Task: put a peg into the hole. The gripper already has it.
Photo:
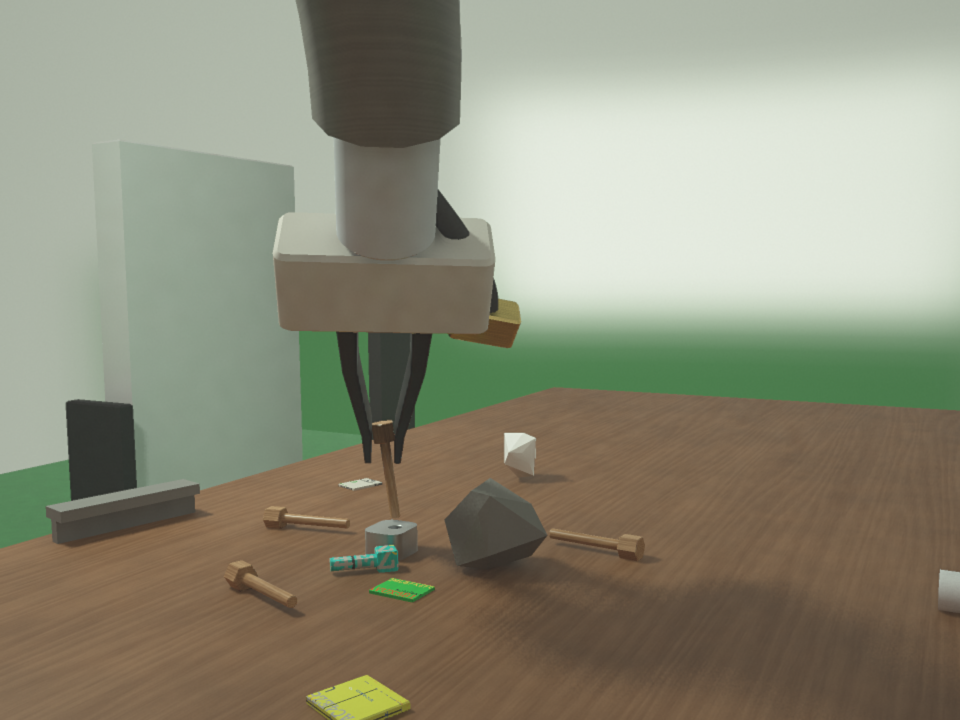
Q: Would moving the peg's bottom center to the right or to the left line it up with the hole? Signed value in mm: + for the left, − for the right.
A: 0.2

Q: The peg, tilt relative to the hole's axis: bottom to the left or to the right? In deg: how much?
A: Right, 7 deg

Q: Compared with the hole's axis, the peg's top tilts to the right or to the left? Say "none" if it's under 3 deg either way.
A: Left

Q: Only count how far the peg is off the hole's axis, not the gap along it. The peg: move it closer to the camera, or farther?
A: Closer

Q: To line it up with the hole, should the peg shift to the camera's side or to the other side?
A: the camera's side

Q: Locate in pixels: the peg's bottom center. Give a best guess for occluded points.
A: x=395, y=517

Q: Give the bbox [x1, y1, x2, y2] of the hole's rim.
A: [388, 524, 402, 528]

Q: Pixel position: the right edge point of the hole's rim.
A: x=402, y=526

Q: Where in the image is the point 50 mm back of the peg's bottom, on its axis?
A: x=385, y=447

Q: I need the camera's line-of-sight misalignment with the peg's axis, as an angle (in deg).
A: 76 deg

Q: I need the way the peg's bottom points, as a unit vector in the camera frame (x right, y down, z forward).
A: [0.13, 0.99, 0.09]

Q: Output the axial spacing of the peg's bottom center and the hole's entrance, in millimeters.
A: 2.4 mm

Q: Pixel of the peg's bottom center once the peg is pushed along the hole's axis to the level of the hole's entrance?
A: x=395, y=520

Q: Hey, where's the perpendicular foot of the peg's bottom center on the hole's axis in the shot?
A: x=395, y=523

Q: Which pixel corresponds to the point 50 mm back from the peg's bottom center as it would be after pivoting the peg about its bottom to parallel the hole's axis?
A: x=394, y=447

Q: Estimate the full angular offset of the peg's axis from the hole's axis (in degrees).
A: 7 deg
